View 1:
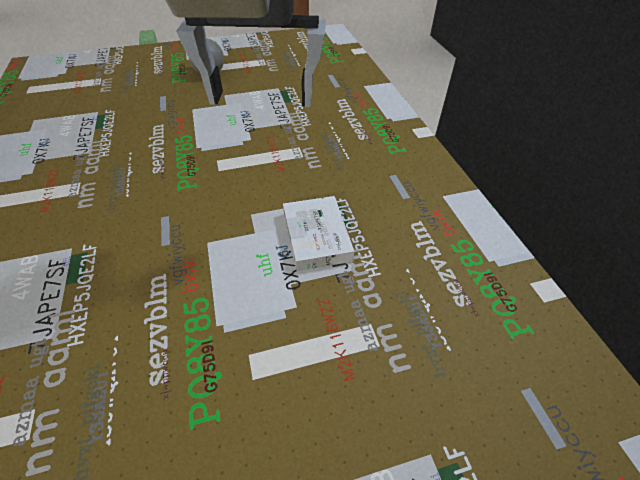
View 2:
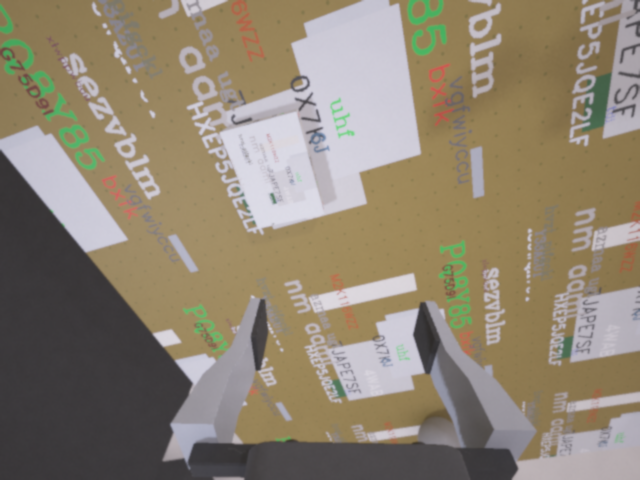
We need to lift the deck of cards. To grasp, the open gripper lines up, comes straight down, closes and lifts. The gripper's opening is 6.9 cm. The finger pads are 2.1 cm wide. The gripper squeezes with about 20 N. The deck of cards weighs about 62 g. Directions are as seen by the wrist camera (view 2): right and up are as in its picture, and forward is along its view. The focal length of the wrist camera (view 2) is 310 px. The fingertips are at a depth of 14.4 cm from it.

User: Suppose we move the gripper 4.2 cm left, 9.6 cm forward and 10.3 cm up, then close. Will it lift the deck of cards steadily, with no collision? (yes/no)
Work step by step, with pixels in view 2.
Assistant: Open fingertips: (234, 152) and (323, 153)
Their height above the table: 1.0 cm
Way in: a finger hits the deck of cards at (232, 164).
Answer: no

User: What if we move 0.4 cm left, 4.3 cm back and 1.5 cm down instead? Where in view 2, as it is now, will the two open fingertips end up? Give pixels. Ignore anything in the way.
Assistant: (233, 393) and (444, 397)

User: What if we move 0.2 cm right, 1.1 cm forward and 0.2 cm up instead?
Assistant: (274, 307) and (412, 309)

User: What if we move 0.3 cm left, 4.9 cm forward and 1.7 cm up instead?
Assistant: (276, 268) and (387, 270)

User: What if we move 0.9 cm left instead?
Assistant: (247, 315) and (395, 318)
